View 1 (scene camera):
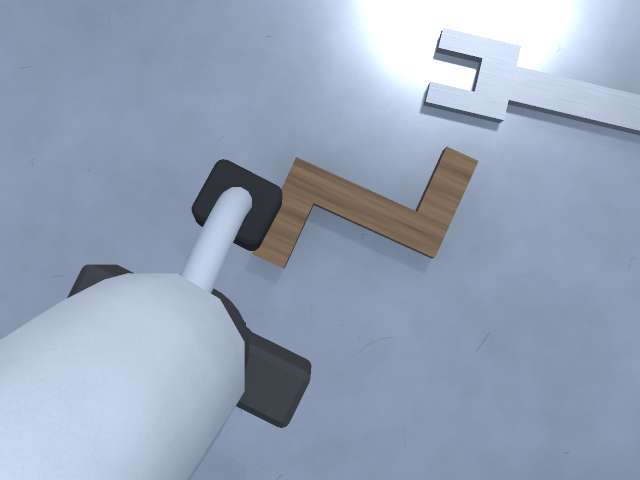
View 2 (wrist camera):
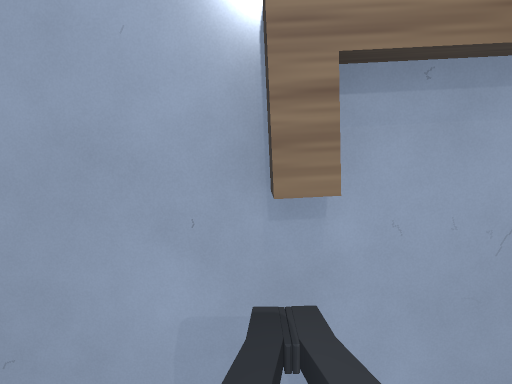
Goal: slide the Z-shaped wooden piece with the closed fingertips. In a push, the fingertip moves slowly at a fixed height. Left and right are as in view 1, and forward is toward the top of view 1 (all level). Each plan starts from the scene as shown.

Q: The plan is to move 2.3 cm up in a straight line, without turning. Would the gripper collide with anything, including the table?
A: No

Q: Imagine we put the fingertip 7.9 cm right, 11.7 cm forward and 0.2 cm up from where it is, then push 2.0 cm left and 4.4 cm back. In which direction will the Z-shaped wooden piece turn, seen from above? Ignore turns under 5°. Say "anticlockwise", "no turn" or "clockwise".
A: anticlockwise

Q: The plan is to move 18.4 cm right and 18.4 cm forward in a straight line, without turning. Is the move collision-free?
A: No.

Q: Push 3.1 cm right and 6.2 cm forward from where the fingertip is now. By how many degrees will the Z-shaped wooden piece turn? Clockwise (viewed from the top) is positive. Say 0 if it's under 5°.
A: 13

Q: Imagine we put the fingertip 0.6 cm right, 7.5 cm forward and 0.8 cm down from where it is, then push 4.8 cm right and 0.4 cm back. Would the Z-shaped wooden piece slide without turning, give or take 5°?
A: Yes
